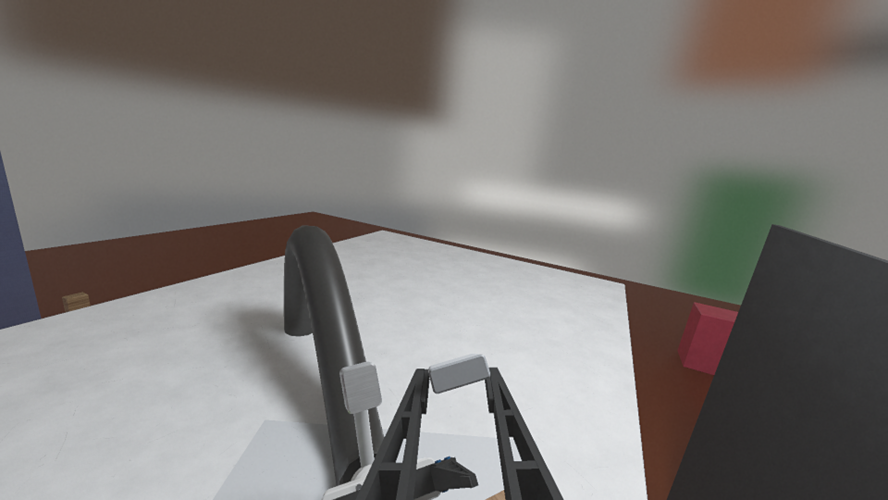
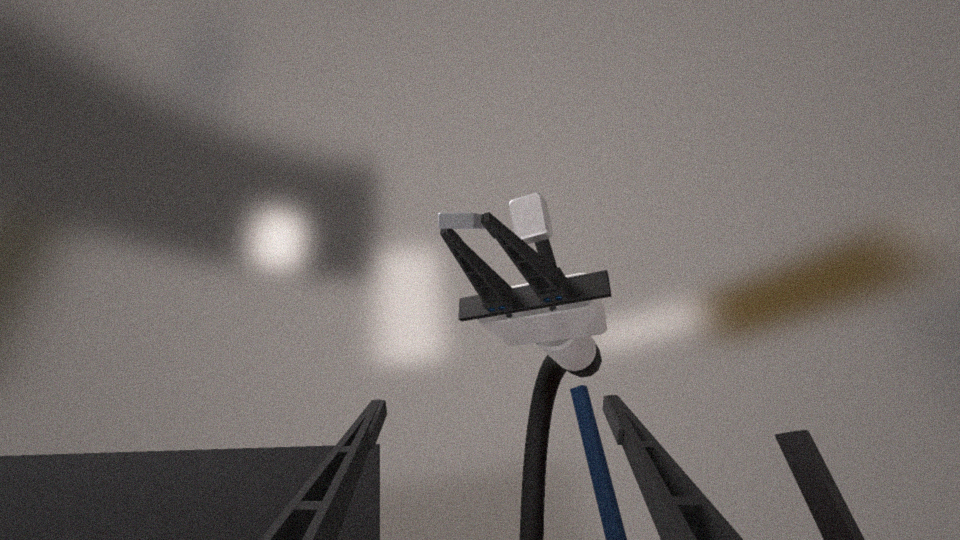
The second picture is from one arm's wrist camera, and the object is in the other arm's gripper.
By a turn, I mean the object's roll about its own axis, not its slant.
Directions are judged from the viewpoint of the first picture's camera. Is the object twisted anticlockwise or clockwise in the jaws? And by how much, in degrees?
15° anticlockwise
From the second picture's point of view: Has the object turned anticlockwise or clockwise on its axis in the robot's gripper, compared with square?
Clockwise
